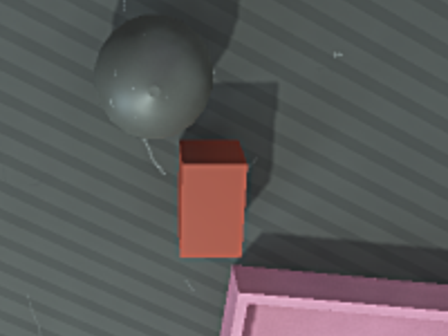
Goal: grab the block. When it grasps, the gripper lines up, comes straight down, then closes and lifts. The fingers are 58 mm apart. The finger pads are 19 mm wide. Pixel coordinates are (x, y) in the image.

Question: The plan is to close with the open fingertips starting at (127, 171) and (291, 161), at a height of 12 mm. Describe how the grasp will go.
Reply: It's held firmly, and lifts cleanly.
